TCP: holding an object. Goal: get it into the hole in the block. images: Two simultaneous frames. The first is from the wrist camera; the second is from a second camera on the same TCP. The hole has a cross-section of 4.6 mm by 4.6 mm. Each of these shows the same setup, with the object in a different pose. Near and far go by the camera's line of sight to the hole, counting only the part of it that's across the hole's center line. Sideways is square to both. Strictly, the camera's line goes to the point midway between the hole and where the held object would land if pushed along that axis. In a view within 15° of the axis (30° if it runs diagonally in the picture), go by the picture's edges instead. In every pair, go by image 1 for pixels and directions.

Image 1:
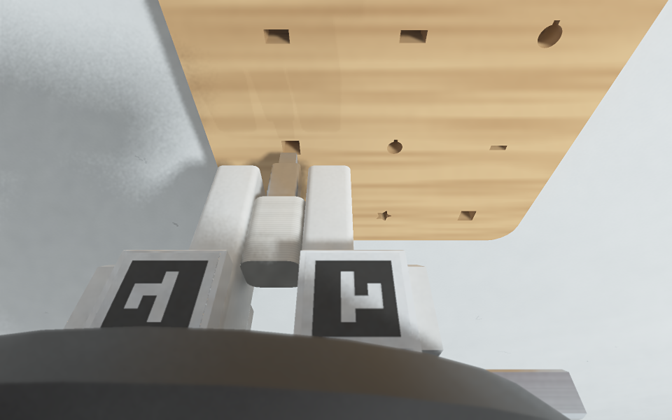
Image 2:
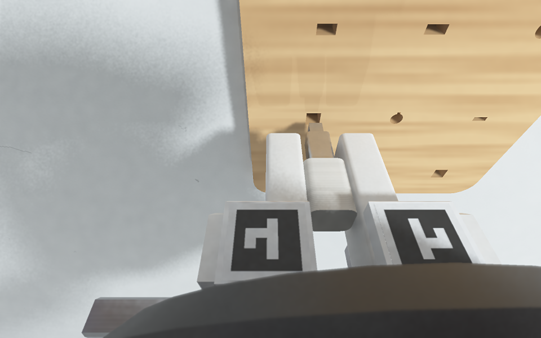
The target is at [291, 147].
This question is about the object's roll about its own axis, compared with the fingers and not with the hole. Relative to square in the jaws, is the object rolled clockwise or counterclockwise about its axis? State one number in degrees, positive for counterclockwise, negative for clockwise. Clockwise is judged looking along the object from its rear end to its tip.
0

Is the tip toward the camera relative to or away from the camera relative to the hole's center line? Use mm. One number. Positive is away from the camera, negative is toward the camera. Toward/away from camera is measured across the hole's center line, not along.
0.0

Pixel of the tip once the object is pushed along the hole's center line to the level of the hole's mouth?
[291, 147]

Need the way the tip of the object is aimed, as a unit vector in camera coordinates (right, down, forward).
[0.00, -0.75, 0.66]

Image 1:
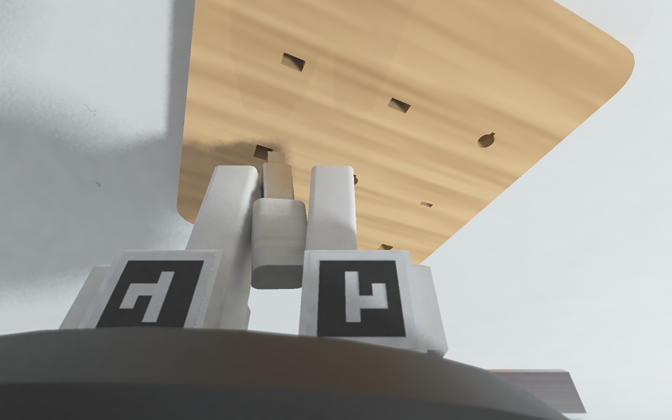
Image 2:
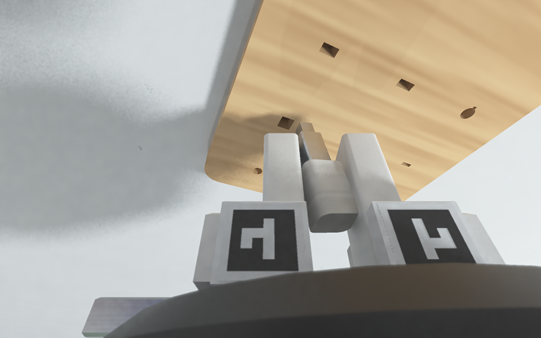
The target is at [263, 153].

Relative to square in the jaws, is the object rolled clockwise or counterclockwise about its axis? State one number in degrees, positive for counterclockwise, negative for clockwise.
-16

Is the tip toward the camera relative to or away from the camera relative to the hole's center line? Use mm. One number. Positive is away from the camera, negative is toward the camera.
-6.2

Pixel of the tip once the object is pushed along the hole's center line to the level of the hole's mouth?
[278, 138]

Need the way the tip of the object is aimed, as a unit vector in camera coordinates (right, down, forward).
[-0.15, -0.78, 0.61]

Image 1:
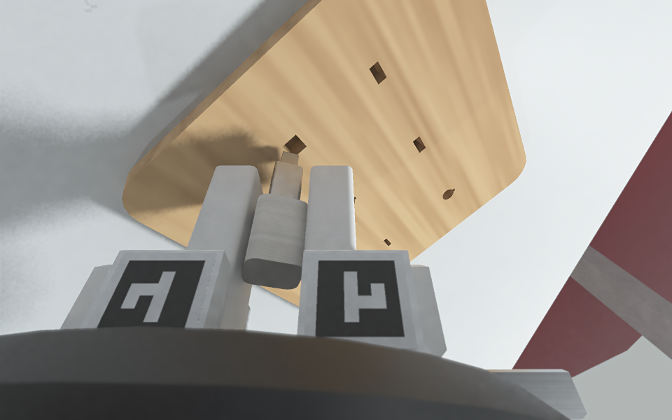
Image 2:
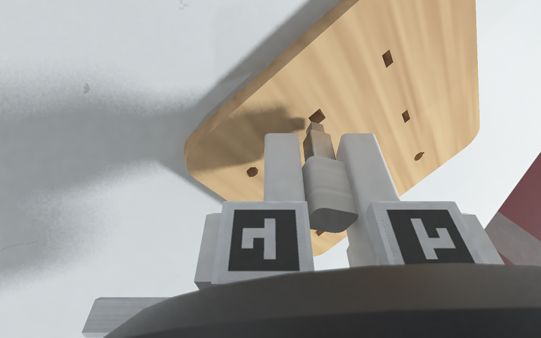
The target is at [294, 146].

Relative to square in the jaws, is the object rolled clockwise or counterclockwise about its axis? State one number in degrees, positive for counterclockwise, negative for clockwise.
-18

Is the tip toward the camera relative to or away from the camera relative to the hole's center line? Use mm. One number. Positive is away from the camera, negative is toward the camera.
0.8

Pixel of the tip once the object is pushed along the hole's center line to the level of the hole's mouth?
[286, 153]

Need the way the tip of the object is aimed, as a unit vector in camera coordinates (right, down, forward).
[0.00, -0.75, 0.66]

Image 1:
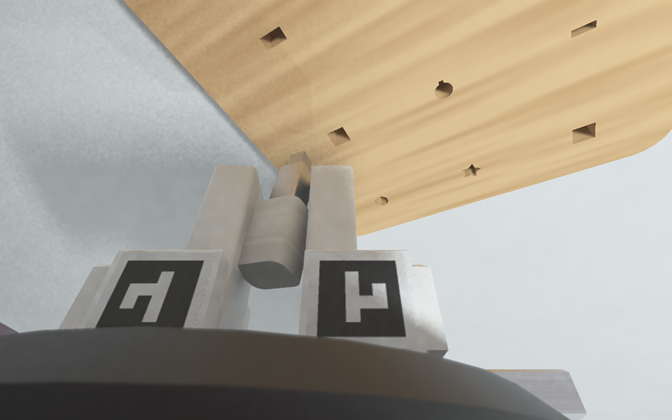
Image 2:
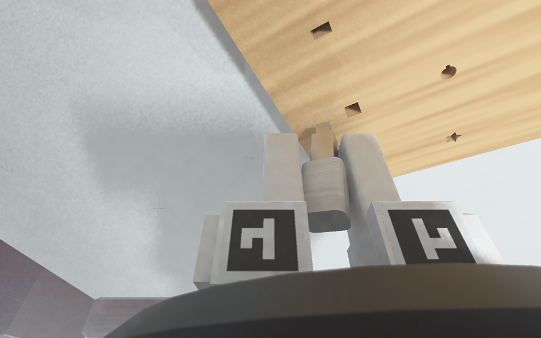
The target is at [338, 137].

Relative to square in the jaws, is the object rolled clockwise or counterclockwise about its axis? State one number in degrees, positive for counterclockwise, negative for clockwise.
24

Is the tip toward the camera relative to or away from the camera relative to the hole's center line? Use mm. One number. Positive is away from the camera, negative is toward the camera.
3.4

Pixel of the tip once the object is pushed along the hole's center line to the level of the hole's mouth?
[303, 143]

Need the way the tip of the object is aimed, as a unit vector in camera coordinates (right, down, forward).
[0.13, -0.76, 0.63]

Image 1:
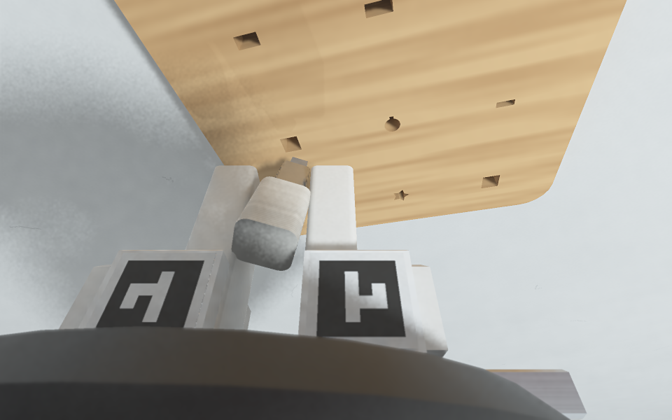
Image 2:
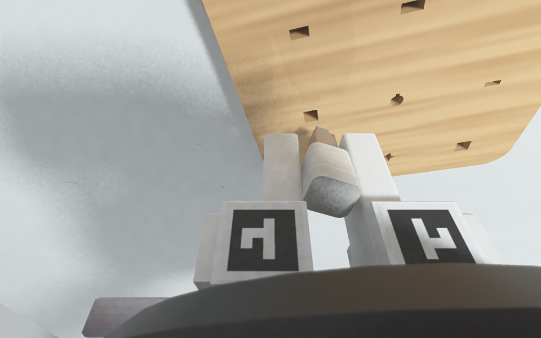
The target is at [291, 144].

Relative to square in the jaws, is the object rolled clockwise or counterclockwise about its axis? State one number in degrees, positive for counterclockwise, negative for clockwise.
-16

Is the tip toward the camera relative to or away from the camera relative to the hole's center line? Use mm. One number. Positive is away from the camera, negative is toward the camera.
1.1

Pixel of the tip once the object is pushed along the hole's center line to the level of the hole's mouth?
[300, 149]

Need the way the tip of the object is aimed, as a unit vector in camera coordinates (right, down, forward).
[0.09, -0.53, 0.84]

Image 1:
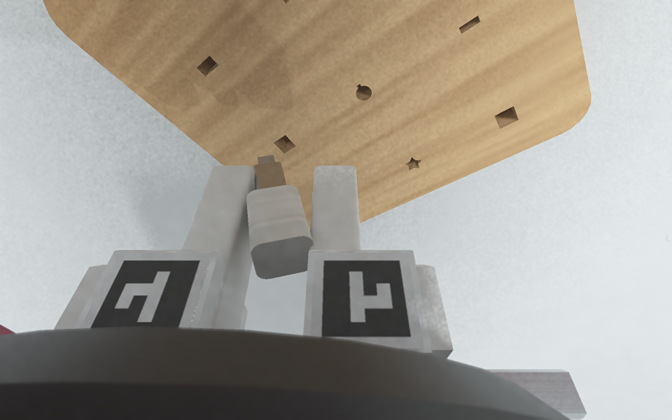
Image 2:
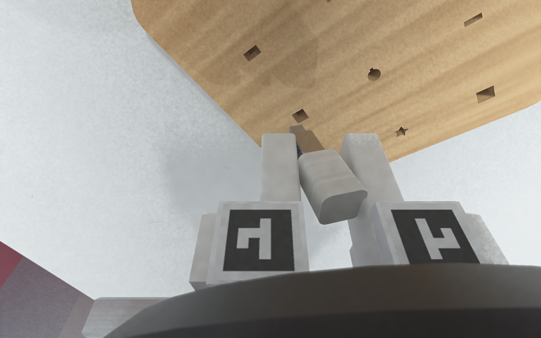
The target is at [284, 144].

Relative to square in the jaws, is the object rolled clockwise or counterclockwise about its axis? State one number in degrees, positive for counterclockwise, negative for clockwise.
1

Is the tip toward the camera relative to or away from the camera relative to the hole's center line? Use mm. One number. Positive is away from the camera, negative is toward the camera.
-2.4

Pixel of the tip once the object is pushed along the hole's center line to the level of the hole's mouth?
[274, 134]

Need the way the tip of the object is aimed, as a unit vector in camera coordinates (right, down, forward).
[-0.25, -0.63, 0.74]
